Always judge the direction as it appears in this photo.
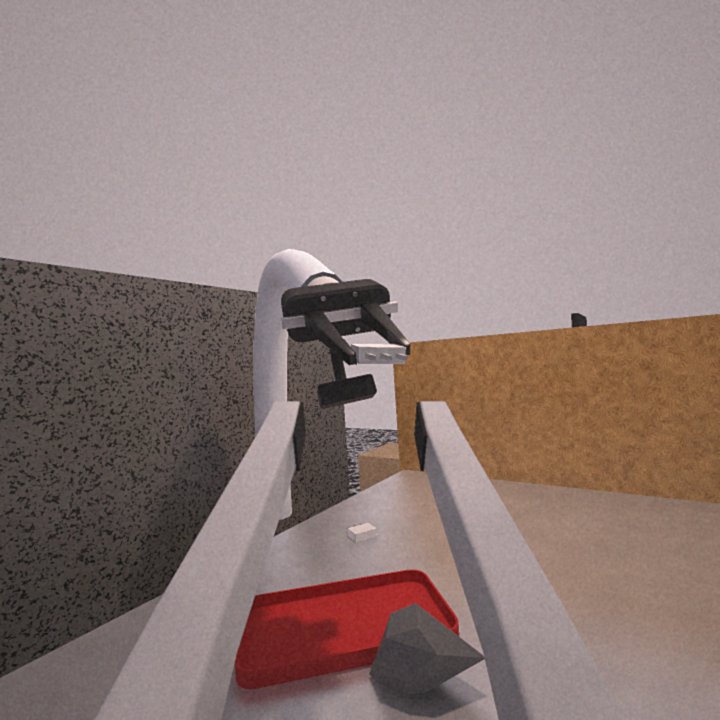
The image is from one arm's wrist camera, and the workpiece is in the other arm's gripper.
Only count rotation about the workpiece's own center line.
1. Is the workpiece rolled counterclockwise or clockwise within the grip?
Clockwise
